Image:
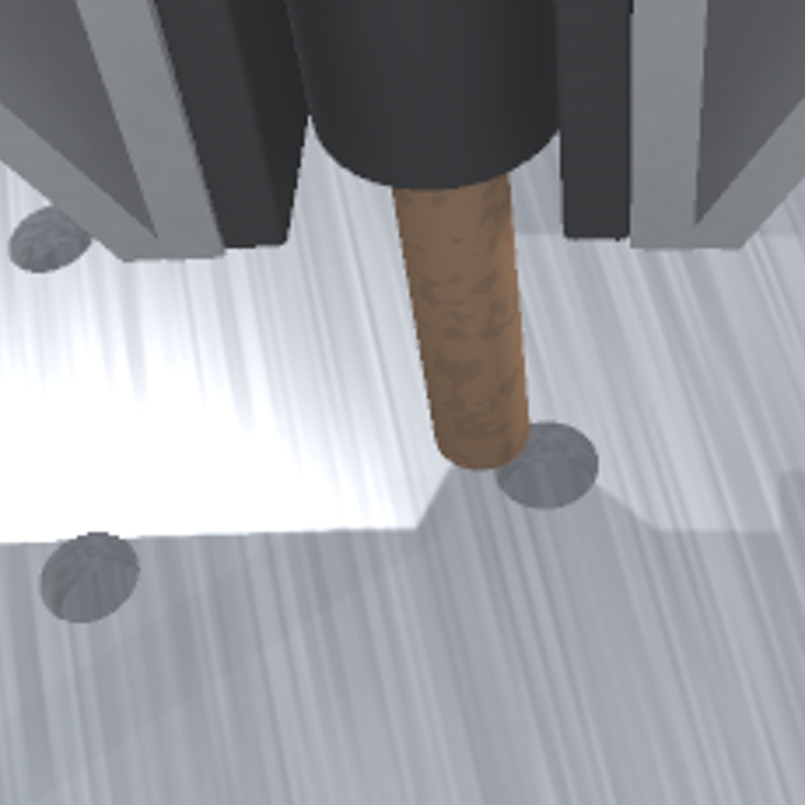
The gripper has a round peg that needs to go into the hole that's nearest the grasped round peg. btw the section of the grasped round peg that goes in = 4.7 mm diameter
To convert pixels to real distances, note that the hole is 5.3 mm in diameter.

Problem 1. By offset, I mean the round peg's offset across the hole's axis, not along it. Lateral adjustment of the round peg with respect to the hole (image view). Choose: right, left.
Right
